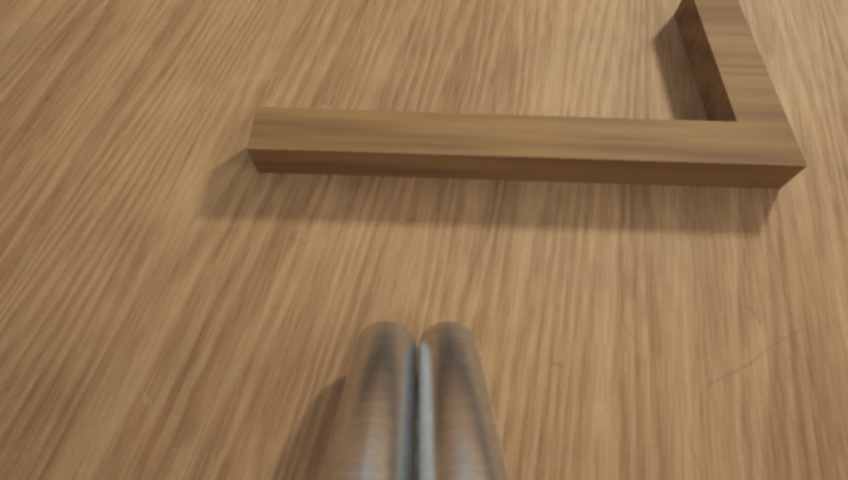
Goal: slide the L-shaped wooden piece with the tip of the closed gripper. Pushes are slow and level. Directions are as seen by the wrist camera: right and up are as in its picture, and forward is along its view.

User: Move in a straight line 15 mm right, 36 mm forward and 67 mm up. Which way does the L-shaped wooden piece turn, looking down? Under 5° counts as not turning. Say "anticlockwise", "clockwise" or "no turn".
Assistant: clockwise
